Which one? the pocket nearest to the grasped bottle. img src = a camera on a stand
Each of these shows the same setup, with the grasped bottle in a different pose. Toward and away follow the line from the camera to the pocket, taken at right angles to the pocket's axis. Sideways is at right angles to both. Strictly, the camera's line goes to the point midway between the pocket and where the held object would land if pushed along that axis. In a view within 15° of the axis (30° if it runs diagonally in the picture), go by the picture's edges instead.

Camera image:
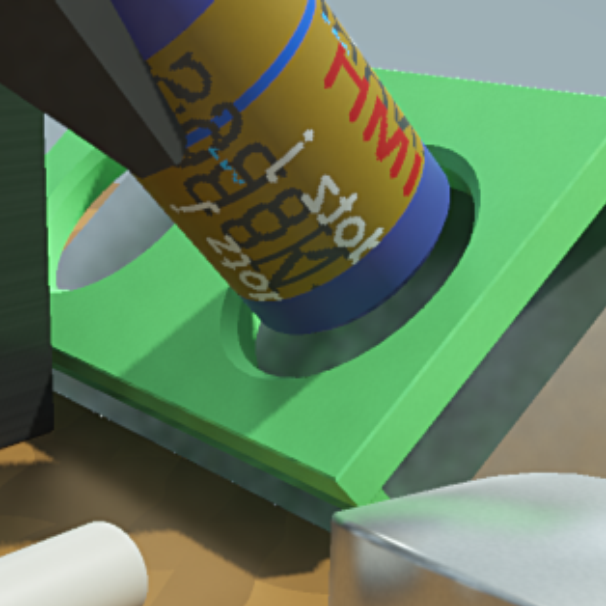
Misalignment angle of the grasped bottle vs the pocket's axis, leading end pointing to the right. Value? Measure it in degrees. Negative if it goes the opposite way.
0
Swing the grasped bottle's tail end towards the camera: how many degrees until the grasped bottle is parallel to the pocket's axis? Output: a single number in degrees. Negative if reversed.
+1

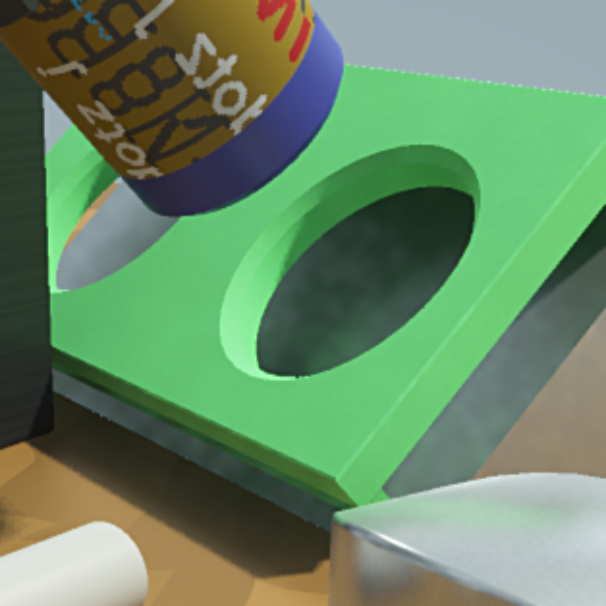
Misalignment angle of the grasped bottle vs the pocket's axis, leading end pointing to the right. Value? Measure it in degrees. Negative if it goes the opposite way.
0
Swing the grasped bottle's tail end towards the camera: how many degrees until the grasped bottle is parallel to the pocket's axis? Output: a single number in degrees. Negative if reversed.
0

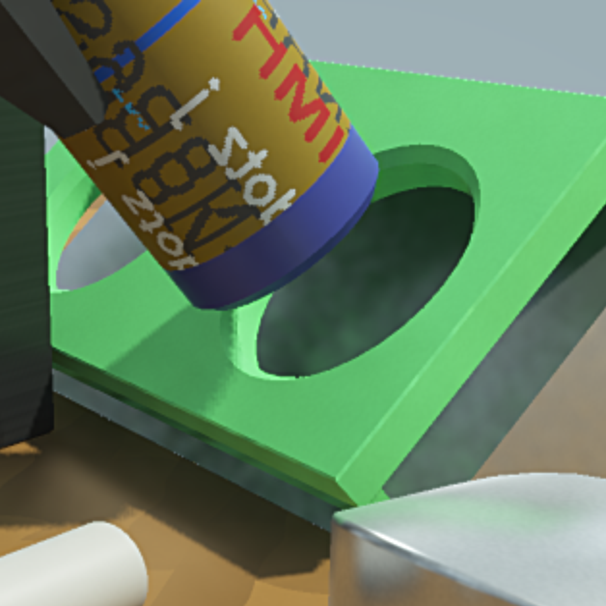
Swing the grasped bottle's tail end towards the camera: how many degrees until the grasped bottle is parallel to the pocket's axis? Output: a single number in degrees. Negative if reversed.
+13

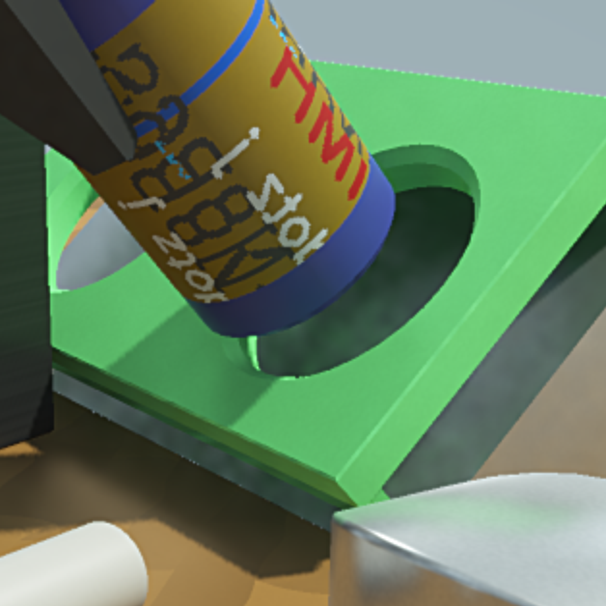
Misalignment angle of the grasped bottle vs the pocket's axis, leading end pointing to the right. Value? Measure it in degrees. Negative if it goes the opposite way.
-2
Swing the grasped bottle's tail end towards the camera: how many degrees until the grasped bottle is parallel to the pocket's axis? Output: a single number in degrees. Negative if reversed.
+3
